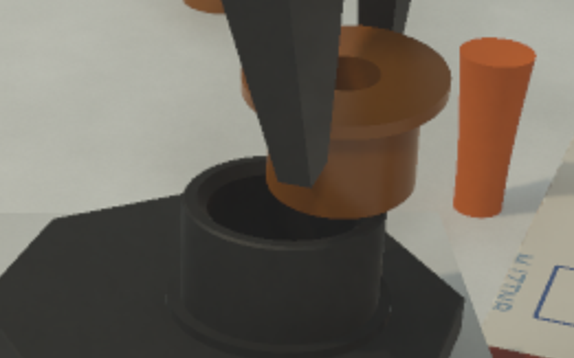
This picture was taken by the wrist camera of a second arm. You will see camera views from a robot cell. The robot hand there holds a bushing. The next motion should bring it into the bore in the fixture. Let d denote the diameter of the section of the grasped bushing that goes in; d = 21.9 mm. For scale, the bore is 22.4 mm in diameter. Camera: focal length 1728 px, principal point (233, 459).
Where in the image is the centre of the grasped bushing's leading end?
(340, 178)
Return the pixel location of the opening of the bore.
(284, 198)
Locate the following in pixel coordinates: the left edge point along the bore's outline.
(207, 193)
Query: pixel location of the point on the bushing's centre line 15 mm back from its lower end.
(345, 86)
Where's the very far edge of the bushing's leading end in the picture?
(342, 139)
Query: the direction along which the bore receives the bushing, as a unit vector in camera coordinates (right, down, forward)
[-0.04, 0.81, 0.58]
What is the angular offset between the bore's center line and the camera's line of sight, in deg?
63°
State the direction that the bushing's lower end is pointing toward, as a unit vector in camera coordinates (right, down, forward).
[0.00, 0.76, 0.65]
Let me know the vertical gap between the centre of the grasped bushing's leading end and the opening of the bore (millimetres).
1.3 mm
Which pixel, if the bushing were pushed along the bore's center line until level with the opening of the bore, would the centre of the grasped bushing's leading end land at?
(340, 185)
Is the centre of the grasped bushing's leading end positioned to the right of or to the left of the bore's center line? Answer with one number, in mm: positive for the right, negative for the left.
7.9
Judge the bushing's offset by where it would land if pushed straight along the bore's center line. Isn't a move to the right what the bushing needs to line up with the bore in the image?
No
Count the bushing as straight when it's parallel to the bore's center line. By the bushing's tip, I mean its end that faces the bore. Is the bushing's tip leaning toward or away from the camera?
It's leaning away from the camera.
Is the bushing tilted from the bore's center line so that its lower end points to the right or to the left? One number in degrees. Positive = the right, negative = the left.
2
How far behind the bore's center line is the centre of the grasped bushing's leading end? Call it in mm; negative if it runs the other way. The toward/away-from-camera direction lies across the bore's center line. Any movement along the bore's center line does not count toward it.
5.4
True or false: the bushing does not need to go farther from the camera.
True
